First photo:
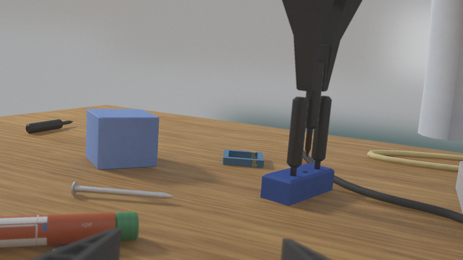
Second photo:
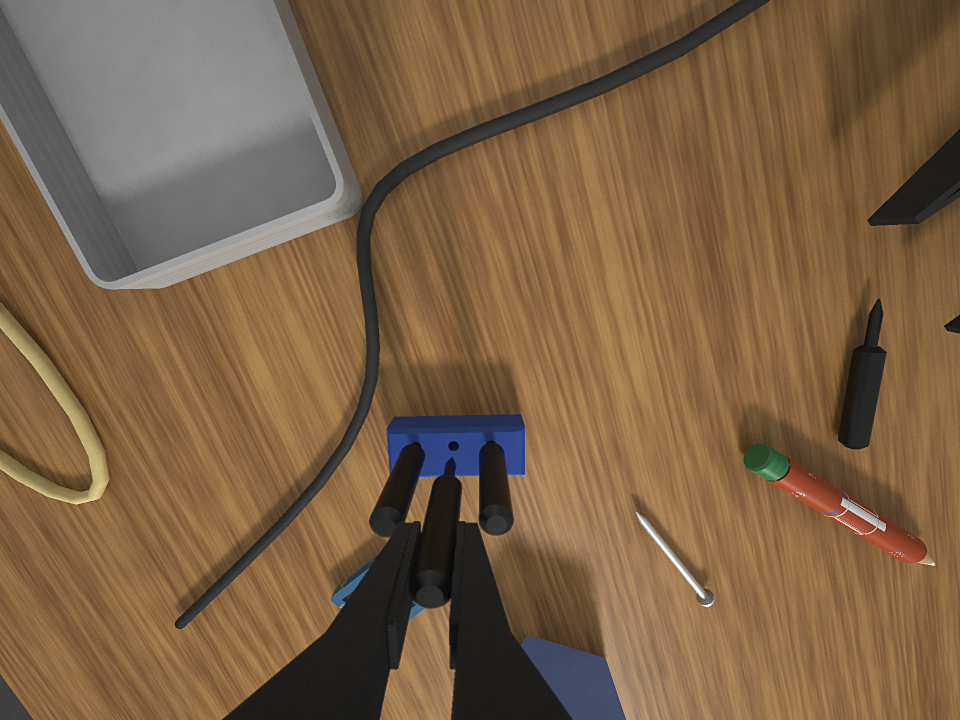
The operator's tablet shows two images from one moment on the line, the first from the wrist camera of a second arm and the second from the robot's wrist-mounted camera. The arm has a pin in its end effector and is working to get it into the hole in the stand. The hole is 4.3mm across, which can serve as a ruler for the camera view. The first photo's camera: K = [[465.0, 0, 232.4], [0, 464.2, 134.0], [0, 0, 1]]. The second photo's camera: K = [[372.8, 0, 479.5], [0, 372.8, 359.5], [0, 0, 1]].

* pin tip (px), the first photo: x=306, y=157
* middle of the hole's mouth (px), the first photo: x=305, y=171
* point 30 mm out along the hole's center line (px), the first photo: x=310, y=127
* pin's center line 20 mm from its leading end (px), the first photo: x=310, y=127
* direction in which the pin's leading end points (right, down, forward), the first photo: [-0.07, 0.98, 0.17]
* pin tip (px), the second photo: x=452, y=457
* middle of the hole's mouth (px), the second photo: x=453, y=446
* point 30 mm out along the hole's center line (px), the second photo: x=447, y=486
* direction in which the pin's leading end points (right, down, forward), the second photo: [0.00, -0.20, 0.98]
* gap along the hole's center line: 10.0 mm
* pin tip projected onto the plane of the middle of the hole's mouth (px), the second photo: x=453, y=446
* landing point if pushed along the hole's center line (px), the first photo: x=305, y=172
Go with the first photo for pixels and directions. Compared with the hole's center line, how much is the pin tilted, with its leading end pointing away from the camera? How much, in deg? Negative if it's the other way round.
0
